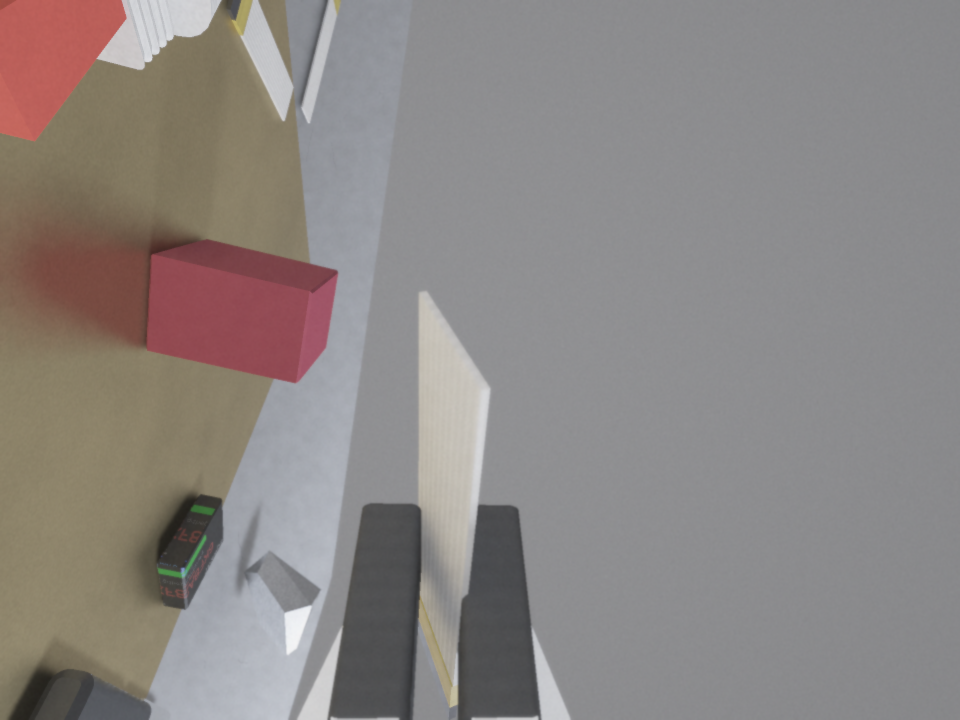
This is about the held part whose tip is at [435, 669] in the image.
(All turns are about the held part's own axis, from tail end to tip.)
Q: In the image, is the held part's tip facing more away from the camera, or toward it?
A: away
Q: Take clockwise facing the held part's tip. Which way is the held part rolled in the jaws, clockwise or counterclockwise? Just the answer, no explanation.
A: clockwise
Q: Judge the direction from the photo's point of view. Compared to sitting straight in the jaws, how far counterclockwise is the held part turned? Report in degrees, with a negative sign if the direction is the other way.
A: 22
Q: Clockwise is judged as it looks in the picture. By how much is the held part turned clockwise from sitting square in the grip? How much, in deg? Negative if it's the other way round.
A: -22
